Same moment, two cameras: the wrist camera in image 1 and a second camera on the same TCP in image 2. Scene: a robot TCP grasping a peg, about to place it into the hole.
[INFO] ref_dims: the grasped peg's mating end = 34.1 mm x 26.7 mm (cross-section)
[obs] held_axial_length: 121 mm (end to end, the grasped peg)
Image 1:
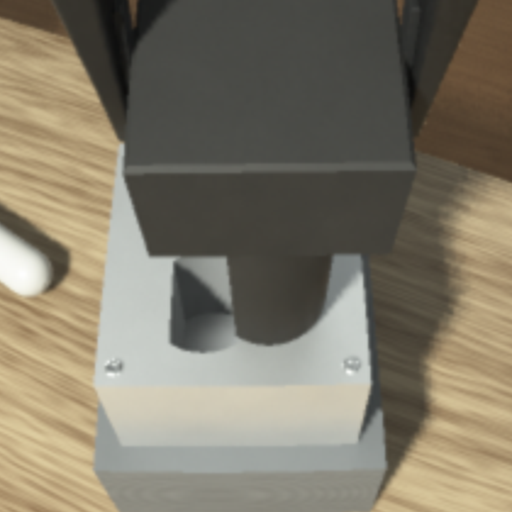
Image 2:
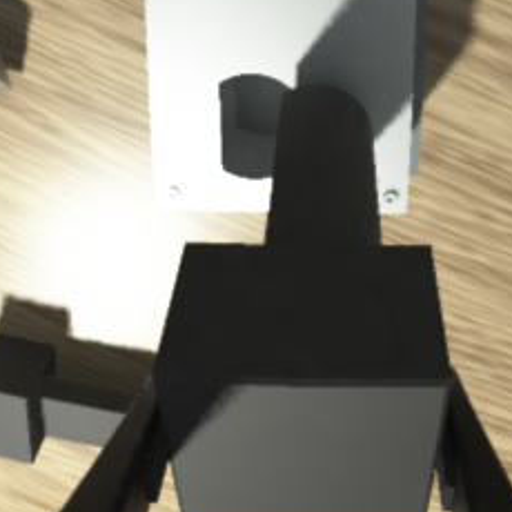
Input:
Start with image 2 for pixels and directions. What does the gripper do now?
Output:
Tilt the peg's tail end 2.0° left and 9.1° to the near side, pivoting on its tip. Move the peg 19.0 mm left and 3.7 mm to the far side. Then slide it straight in.
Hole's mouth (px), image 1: (204, 300)
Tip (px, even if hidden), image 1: (268, 292)
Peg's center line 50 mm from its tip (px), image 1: (268, 220)
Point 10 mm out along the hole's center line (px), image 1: (202, 284)
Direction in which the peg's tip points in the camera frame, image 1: [0.00, 0.47, 0.88]
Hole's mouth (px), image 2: (252, 128)
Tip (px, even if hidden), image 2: (315, 133)
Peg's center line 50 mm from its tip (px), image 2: (311, 234)
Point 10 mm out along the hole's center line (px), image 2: (249, 139)
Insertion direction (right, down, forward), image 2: [0.03, -0.27, 0.96]
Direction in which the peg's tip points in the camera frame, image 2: [0.02, -0.42, 0.91]
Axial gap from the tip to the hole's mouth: 4.3 mm
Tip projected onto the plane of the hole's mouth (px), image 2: (316, 128)
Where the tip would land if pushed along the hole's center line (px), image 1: (268, 299)

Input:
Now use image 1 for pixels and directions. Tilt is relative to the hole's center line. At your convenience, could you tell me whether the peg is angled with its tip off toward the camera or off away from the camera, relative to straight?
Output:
Away

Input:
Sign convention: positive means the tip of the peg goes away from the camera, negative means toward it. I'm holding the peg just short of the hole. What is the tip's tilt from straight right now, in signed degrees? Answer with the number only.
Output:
9.3
